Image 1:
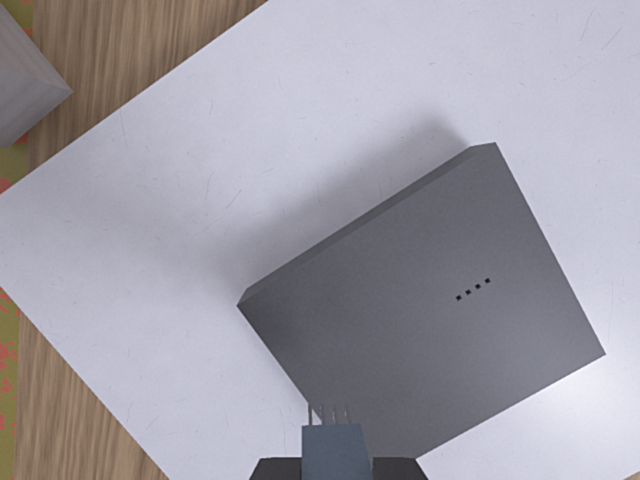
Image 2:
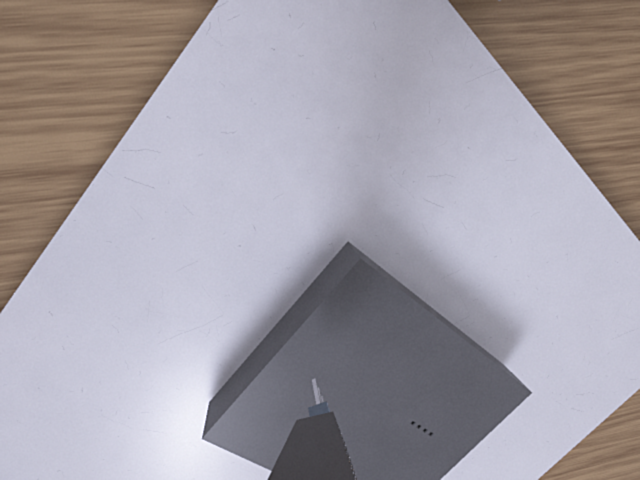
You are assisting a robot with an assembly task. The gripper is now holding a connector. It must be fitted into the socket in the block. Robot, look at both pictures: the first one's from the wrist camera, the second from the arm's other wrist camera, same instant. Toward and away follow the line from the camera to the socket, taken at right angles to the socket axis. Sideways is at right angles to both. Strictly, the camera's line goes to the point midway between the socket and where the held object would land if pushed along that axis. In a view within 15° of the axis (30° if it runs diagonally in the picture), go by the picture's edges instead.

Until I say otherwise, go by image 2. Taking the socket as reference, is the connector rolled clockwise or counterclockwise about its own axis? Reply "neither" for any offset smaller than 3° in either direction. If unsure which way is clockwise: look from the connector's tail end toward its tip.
Clockwise
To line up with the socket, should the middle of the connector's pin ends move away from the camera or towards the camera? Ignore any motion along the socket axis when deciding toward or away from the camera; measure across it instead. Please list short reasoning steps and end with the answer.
Image 2: tip at (319, 393), socket at (422, 428)
Image 1: tip at (327, 404), socket at (473, 289)
Let g be the gap along the axis, d the offset away from image 2's camera, and s the offset to the right in image 2
s ≈ -19.6 mm
In image 2 it looks -13.9 mm out along the axis: 0.79 g + 0.61 d + 0.07 s = -13.9
In image 1 it looks 37.5 mm across the axis (down is positive): -0.63 d - 0.78 s = 37.5
Solving: g = 11.4 mm, d = -35.3 mm
So: Away
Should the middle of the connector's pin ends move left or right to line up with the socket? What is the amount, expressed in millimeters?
Right, 19.6 mm
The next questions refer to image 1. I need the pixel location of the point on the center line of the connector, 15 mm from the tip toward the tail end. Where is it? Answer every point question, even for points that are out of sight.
(334, 464)
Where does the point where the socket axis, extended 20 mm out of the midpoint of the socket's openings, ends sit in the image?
(524, 327)
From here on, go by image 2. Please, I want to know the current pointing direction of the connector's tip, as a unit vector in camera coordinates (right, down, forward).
[-0.16, -0.35, 0.92]
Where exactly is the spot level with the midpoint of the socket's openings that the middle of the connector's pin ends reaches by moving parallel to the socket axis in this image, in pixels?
(312, 359)
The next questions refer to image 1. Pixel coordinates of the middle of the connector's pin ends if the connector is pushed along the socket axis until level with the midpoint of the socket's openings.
(326, 374)
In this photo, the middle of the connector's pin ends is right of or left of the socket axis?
Left
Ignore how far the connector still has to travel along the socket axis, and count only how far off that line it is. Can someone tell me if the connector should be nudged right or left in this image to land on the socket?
It should be nudged right.
